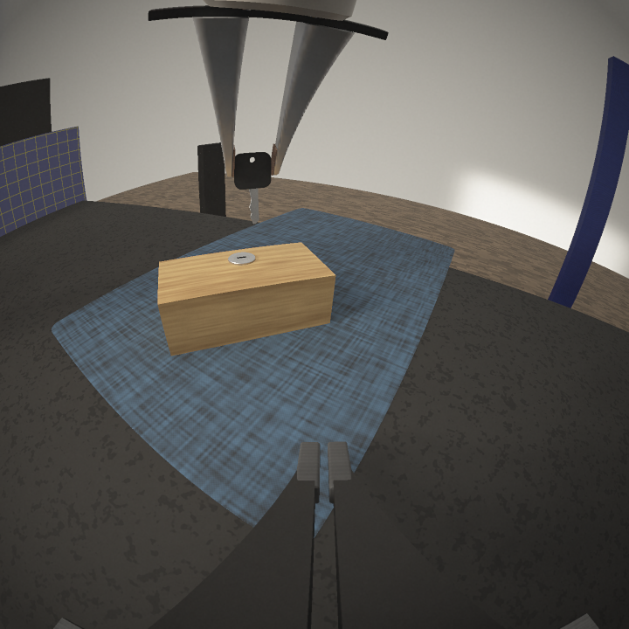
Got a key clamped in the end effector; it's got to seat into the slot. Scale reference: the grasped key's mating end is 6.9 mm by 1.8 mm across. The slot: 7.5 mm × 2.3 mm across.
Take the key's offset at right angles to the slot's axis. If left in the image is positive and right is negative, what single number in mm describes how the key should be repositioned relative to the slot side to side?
+10 mm
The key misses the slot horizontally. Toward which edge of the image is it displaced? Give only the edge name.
right
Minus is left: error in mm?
10 mm
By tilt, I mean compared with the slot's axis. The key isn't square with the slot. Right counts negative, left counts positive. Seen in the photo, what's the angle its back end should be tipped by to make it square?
-2.4°
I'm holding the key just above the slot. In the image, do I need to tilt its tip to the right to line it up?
No
